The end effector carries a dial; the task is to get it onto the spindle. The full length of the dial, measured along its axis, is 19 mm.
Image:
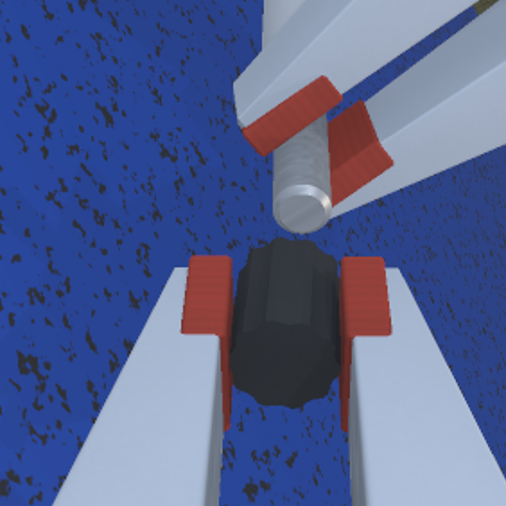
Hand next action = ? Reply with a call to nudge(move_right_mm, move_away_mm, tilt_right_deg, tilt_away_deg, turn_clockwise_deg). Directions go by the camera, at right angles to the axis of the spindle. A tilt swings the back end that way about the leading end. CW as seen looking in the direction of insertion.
nudge(1.8, -2.4, 3, 2, 0)
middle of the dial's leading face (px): (290, 280)
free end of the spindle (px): (302, 213)
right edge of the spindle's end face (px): (324, 213)
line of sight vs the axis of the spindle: 34 degrees
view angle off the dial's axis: 35 degrees
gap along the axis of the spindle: 12.9 mm
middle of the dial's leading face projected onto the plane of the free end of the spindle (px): (290, 227)
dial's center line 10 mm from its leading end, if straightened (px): (290, 326)
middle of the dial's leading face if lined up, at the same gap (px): (302, 265)
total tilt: 3 degrees
